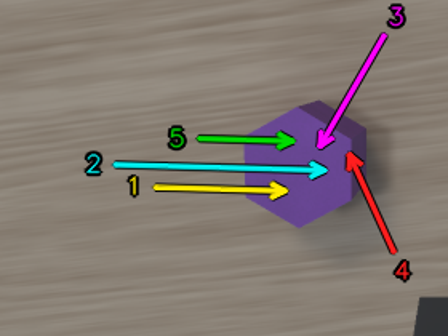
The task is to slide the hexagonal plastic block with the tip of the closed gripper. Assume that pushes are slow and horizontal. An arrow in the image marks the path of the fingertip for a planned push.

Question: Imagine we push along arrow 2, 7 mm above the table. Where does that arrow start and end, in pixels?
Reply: From (115, 164) to (324, 170)

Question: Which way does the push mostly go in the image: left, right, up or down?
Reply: right

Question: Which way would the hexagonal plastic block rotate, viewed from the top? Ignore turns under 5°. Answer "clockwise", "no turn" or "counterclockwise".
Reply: counterclockwise
